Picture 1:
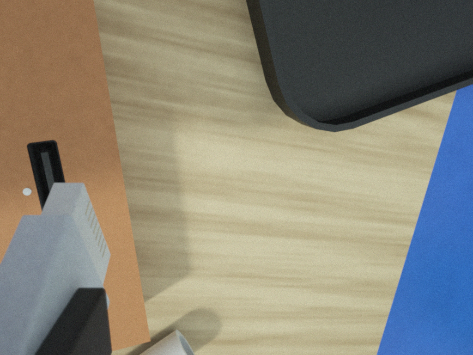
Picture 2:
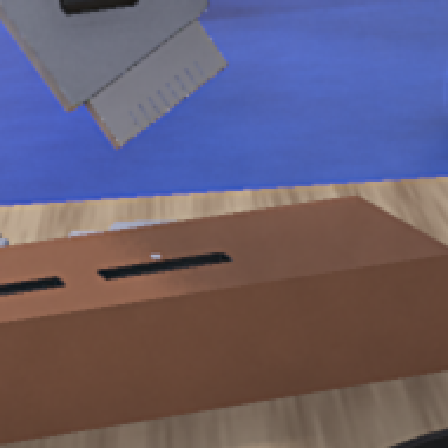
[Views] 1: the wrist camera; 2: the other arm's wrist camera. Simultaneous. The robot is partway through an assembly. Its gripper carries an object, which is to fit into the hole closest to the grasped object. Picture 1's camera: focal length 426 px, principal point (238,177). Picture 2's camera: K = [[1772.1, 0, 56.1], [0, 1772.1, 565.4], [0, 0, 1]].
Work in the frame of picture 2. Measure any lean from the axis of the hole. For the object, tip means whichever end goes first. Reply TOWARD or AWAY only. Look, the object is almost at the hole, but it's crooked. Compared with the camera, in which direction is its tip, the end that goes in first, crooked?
TOWARD
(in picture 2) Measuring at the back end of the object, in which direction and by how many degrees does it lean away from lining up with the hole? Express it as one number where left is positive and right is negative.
+33°
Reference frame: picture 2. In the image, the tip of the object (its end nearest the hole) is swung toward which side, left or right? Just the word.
right
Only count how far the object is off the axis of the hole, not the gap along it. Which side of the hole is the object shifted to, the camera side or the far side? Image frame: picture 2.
The camera side, 9 mm.
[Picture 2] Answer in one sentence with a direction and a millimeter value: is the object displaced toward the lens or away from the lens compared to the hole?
It is displaced 9 mm toward the lens.
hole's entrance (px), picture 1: (51,187)
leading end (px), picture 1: (85,221)
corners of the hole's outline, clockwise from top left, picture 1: (28,144), (54,141), (73,227), (48,231)
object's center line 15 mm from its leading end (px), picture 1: (64,285)
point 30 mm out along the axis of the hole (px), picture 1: (37,229)
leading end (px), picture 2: (172,107)
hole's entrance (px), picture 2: (164,265)
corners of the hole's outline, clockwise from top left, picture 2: (97,270), (221,252), (232,260), (106,279)
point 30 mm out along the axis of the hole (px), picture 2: (156,104)
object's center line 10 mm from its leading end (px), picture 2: (138,60)
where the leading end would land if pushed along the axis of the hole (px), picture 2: (180,278)
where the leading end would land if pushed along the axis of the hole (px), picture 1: (87,181)
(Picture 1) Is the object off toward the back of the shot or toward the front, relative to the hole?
Toward the front
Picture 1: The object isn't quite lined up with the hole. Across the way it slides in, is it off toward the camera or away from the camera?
toward
